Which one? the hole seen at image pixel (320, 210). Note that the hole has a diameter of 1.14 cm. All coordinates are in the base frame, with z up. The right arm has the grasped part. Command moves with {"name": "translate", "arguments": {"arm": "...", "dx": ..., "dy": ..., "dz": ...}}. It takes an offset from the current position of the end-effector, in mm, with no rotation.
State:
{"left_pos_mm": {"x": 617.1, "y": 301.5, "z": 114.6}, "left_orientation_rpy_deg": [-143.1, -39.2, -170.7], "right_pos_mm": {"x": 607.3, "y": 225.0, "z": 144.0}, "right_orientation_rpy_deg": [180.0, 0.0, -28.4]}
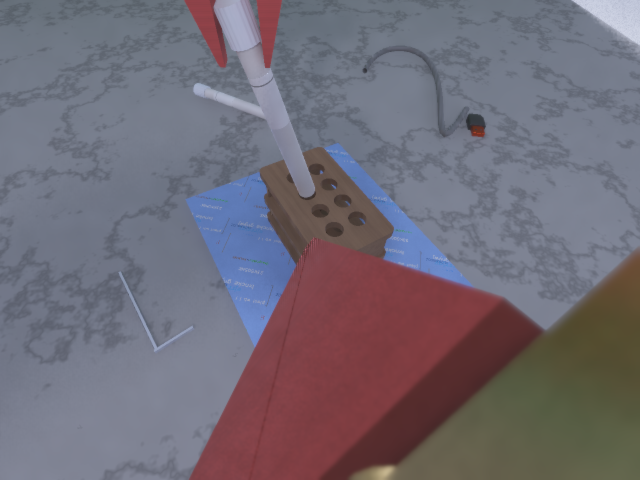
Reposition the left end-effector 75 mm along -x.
{"name": "translate", "arguments": {"arm": "left", "dx": -75.0, "dy": 0.0, "dz": 0.0}}

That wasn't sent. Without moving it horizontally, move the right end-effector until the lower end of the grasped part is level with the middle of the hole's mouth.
{"name": "translate", "arguments": {"arm": "right", "dx": 0.0, "dy": 0.0, "dz": -6.9}}
